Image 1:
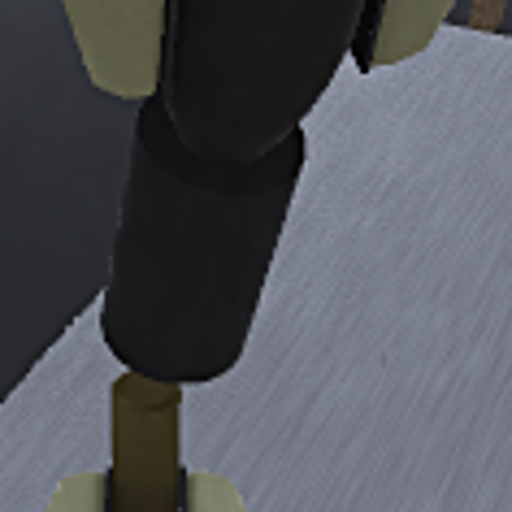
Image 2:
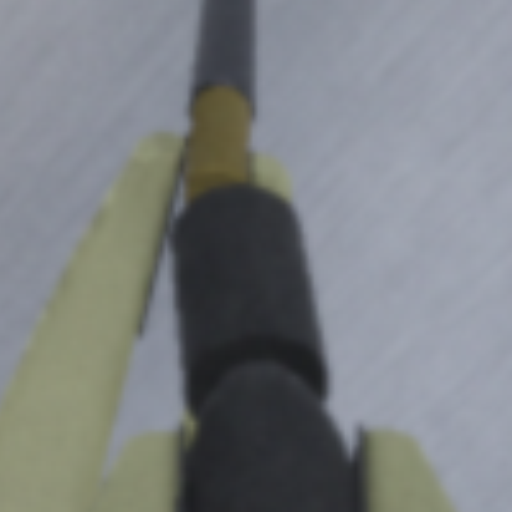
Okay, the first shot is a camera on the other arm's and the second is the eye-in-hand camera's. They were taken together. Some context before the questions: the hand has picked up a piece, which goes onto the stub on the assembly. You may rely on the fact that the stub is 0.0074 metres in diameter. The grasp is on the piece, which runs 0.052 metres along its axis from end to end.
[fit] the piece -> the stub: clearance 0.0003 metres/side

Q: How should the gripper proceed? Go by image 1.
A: Tilt the piece's back end 9 deg to the left and 12 deg further from the camera, pivoting on its leading end. Move the piece 2.7 mm to the left and 0.9 mm further from the camera. Then push it straight on.
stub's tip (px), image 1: (145, 385)
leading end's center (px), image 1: (172, 329)
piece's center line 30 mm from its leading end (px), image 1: (235, 84)
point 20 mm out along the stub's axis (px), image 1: (145, 216)
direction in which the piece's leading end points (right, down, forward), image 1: [-0.15, 0.57, 0.81]
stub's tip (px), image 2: (215, 196)
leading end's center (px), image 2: (235, 236)
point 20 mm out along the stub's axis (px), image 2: (210, 270)
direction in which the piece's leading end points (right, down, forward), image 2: [-0.08, -0.69, 0.72]
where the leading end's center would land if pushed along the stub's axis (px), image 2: (236, 209)
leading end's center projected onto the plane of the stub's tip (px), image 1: (171, 391)

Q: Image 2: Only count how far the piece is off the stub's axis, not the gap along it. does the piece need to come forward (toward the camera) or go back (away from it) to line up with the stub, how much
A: forward, 1.4 mm

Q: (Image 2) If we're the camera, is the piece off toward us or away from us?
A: away from us

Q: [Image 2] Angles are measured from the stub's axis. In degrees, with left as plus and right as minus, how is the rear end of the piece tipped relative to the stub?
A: -6°

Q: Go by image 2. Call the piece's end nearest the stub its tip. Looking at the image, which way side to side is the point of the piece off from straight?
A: Left

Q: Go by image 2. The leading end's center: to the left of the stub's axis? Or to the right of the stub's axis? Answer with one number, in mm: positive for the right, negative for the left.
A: 2.4
